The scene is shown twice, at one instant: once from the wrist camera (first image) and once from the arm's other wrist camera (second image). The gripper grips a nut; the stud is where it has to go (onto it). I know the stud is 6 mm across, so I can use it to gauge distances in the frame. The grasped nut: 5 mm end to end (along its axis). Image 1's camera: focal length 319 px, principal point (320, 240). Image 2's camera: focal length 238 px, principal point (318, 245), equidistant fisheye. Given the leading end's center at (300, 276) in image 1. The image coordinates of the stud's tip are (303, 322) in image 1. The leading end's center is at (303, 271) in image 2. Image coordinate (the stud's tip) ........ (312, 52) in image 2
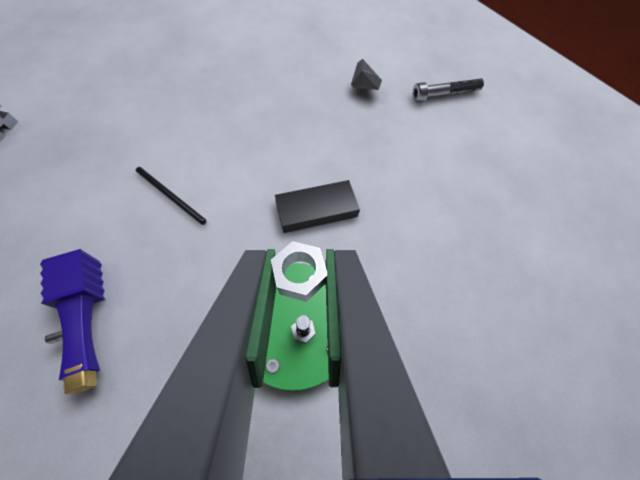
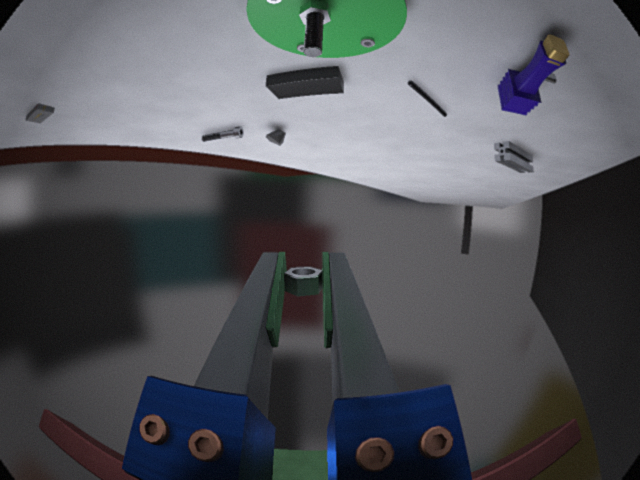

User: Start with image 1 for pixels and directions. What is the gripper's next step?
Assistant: Shift the nut 3 mm toward the top of the picture. Then push it straight on.
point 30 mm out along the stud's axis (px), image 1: (302, 304)
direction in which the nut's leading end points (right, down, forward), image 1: [-0.01, 0.44, 0.90]
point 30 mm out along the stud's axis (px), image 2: (308, 136)
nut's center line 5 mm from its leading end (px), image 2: (303, 288)
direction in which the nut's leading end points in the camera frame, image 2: [0.00, -0.99, -0.17]
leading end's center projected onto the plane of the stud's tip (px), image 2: (313, 46)
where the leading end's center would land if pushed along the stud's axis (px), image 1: (302, 331)
